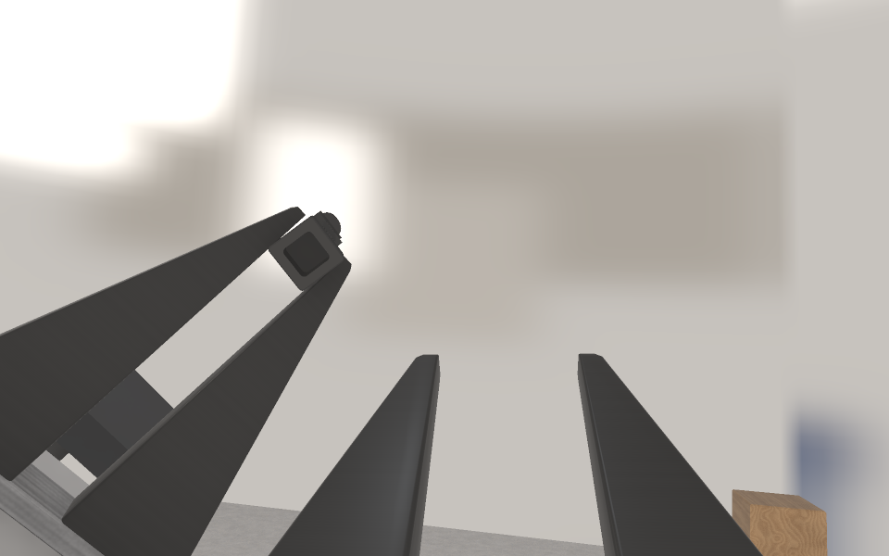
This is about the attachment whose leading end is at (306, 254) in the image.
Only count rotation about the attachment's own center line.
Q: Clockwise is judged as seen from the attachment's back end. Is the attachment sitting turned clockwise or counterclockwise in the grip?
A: counterclockwise

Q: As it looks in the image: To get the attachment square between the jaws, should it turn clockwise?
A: no
